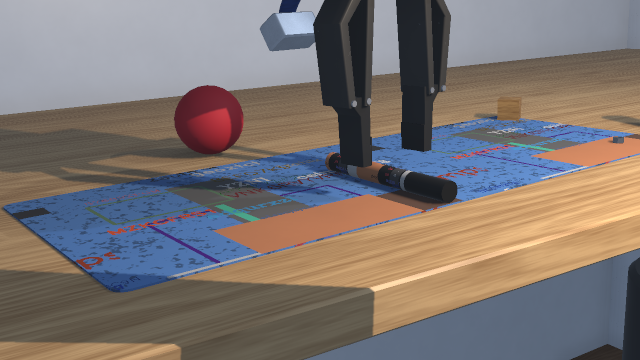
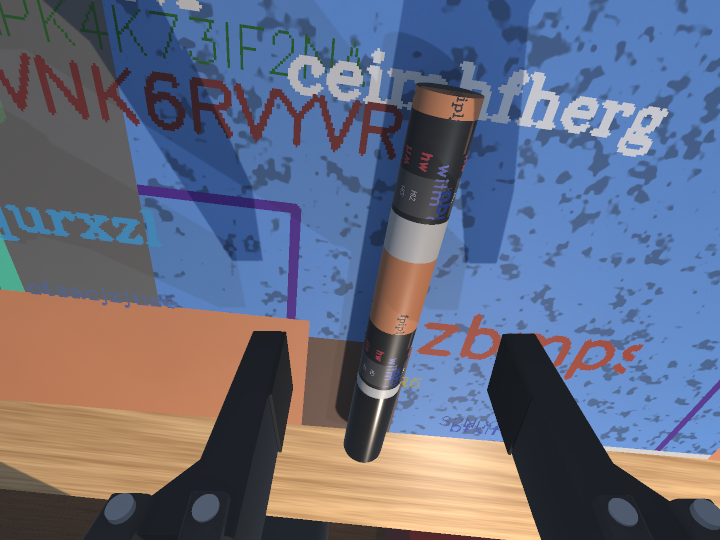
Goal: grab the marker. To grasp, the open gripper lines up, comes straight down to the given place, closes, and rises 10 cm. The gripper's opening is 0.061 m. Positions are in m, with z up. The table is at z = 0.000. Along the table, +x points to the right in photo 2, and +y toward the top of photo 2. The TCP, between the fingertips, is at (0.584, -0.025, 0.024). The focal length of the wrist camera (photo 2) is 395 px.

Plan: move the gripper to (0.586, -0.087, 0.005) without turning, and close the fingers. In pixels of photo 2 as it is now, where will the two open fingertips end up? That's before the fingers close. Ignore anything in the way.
(314, 429) and (458, 431)

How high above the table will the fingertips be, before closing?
0.005 m

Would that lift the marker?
Yes.

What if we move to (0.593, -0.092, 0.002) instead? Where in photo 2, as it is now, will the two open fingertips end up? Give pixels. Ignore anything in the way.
(333, 433) and (473, 434)

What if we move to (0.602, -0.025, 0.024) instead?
(351, 361) and (555, 363)
